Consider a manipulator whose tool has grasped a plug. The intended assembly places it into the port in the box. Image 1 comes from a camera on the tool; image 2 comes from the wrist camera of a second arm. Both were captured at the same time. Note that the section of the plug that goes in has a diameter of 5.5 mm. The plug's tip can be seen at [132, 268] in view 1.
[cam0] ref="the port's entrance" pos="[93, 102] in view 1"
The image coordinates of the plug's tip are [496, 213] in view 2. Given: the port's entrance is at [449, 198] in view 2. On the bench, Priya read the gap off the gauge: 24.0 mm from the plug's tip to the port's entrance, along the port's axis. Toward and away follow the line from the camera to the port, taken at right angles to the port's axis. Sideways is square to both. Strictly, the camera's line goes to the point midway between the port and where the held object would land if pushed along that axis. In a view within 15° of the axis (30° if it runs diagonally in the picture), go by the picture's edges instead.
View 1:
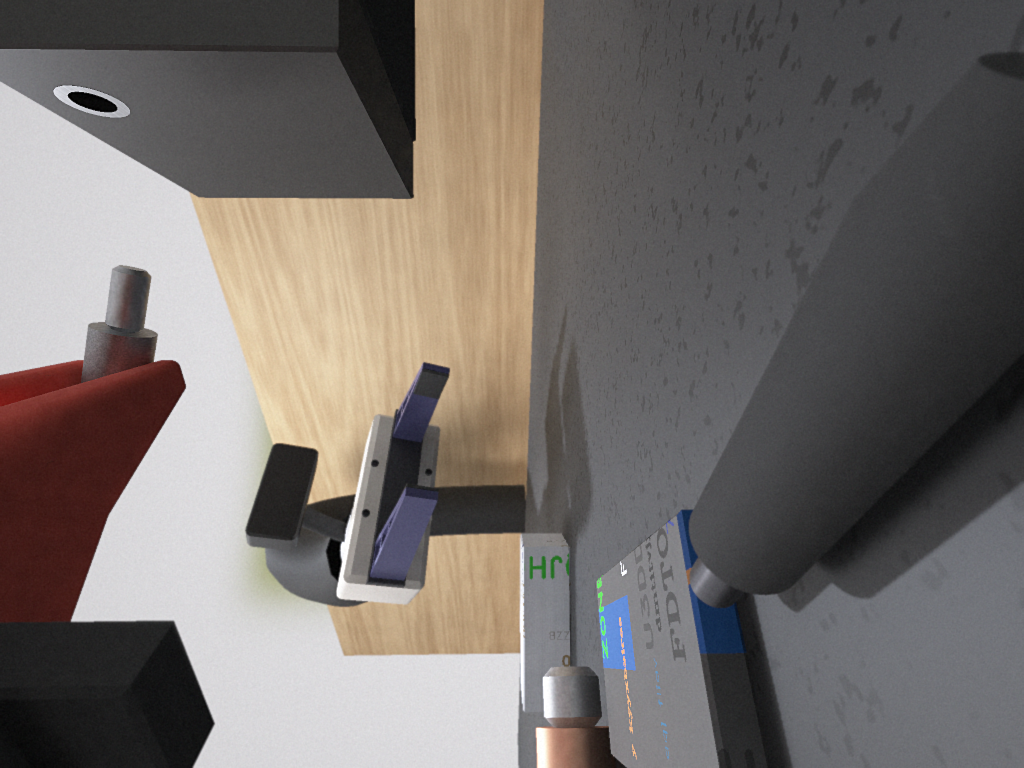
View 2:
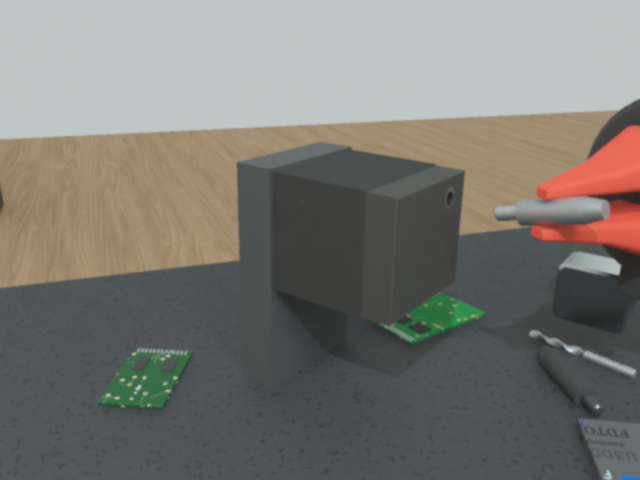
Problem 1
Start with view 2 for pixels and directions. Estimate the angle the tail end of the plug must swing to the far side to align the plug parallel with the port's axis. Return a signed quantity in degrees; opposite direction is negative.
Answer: 14

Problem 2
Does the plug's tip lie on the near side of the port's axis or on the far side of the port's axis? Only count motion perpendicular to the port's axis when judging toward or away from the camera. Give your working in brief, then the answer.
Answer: View 2: leading end at [496, 213], port at [449, 198]
View 1: leading end at [132, 268], port at [93, 102]
Let g be the gap along the axis, d the offset away from view 2's camera, and s the offset downward in view 2
s ≈ 2.3 mm
In view 2 it looks 18.7 mm out along the axis: 0.91 g + 0.41 d = 18.7
In view 1 it looks 24.6 mm out along the axis: 0.92 g - 0.36 d - 0.14 s = 24.6
Solving: g = 24.0 mm, d = -7.8 mm
Final answer: Near side

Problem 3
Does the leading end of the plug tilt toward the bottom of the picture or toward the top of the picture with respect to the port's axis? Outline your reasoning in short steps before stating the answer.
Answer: Leading end at [496, 213]
30 mm back along its center line: [571, 211]
If it were straight, that would be at [576, 230]
The difference has a component of 17.7 px toward the top of the picture
At about 2.86 px/mm, that's 17.7 / 2.86 = 6.2 mm
Its tail end leans asin(6.2 / 30) = 12° that way, so its leading end points toward the bottom of the picture
Final answer: Down
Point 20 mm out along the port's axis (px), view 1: [95, 231]
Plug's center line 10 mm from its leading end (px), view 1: [125, 324]
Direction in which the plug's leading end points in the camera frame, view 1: [0.27, -0.95, -0.17]
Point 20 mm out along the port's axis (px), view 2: [495, 207]
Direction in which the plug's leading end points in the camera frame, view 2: [-0.66, 0.00, 0.75]
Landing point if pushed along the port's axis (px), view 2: [440, 202]
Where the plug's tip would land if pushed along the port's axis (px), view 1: [130, 127]

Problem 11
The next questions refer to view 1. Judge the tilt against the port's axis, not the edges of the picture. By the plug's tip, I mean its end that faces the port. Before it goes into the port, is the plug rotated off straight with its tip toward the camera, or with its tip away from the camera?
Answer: It's rotated with its tip toward the camera.

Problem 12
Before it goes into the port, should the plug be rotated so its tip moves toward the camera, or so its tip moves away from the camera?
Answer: It should be rotated so its tip moves away from the camera.
